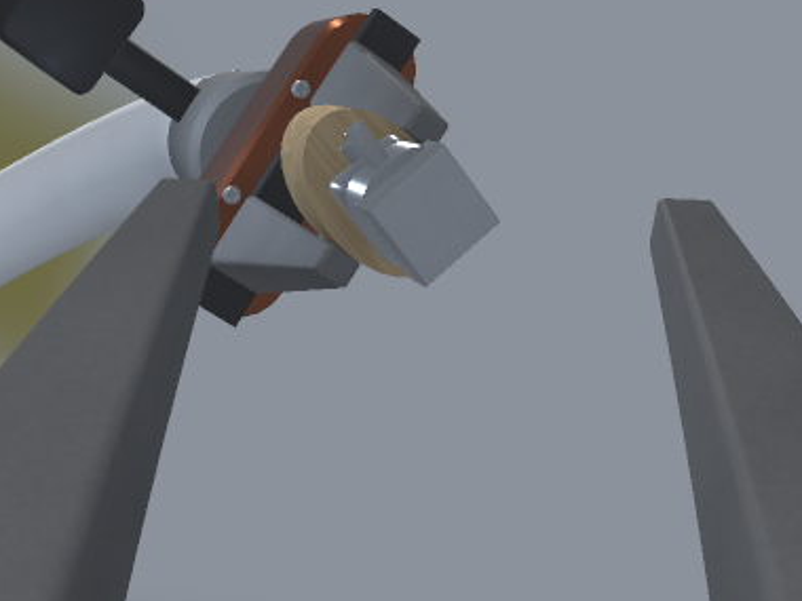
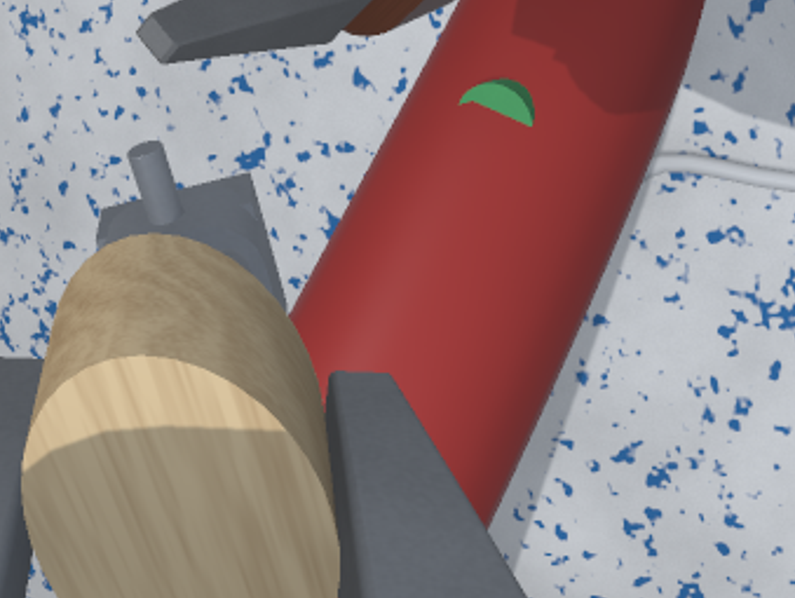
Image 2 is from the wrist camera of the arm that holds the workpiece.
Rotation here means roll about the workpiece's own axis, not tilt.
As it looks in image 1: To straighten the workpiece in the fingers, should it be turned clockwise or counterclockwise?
counterclockwise
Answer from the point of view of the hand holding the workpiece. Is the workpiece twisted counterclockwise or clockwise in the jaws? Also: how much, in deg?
17.8° counterclockwise
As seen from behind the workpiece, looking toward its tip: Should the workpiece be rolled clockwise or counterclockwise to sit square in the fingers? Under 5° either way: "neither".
clockwise
